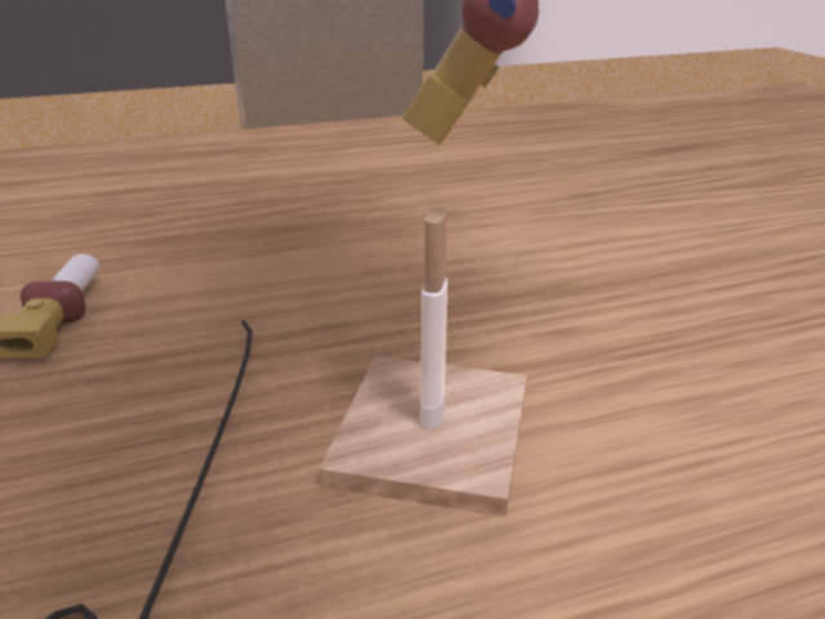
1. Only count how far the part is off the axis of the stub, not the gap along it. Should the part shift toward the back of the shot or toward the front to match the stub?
Toward the front
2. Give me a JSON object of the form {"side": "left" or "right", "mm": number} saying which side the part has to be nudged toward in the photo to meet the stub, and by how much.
{"side": "right", "mm": 3.0}
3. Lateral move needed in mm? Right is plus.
3.0 mm
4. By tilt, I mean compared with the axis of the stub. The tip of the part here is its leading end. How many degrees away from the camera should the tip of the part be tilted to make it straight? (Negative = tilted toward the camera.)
-7°
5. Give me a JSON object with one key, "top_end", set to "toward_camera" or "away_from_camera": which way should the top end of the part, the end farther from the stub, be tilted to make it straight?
{"top_end": "away_from_camera"}
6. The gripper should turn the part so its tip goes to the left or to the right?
So the tip goes to the right.
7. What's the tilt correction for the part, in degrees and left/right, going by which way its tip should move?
31° right
